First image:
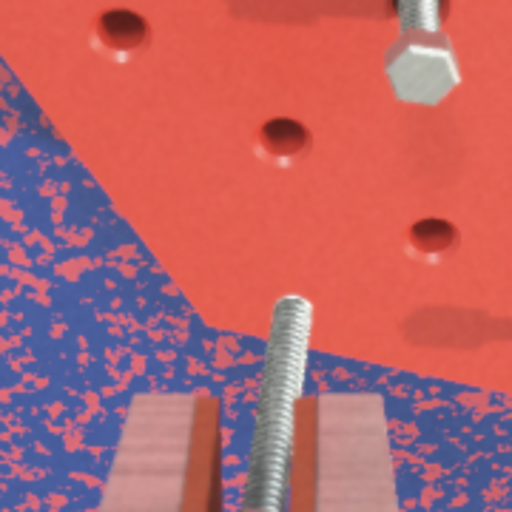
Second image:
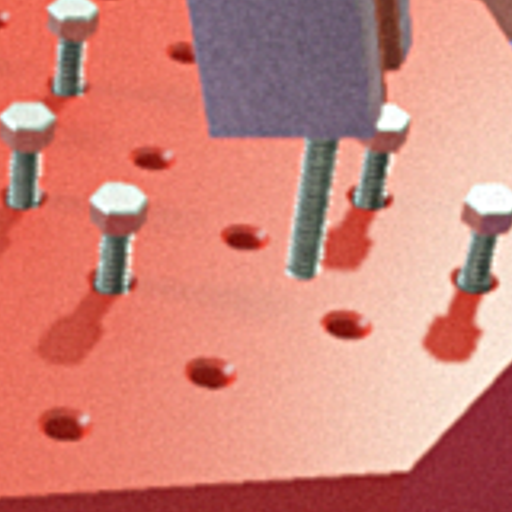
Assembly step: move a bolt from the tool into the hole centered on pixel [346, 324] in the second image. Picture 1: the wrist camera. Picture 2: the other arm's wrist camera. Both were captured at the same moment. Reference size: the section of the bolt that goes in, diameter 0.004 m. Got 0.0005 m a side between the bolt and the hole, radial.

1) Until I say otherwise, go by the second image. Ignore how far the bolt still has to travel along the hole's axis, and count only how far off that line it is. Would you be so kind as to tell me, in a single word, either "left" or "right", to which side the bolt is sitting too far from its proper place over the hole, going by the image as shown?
left
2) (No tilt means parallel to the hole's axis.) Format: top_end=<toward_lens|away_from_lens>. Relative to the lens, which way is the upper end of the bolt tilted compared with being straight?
top_end=toward_lens
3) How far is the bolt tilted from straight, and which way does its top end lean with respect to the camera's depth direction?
5 degrees, top end toward the camera
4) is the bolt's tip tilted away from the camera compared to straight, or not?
yes
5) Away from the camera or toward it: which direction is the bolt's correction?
Away from the camera.
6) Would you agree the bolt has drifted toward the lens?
Yes
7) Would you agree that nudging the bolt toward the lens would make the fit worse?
Yes
